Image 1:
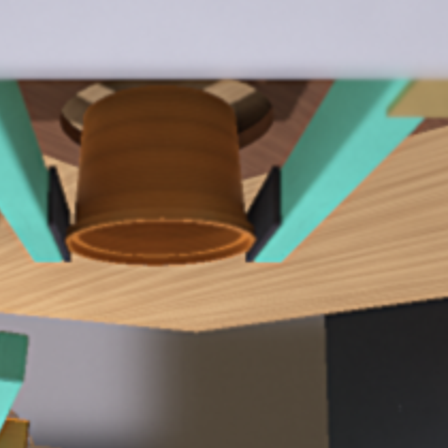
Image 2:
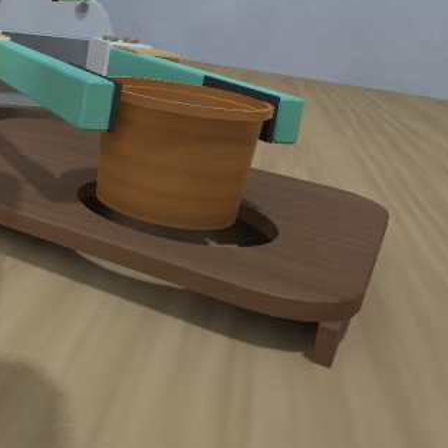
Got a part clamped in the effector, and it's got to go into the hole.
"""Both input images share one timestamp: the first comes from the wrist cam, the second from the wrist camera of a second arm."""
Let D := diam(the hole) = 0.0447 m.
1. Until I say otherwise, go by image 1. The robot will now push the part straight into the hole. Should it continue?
Yes. It's lined up and straight, so slide it straight in.
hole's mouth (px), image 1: [166, 124]
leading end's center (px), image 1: [158, 121]
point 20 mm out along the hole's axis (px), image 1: [166, 217]
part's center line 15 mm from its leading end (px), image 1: [159, 191]
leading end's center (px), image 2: [164, 204]
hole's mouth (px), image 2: [174, 208]
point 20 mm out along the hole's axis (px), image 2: [189, 123]
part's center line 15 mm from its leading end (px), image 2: [174, 141]
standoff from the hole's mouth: 0.0002 m
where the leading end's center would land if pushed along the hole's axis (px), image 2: [164, 205]
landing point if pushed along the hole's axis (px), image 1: [158, 120]
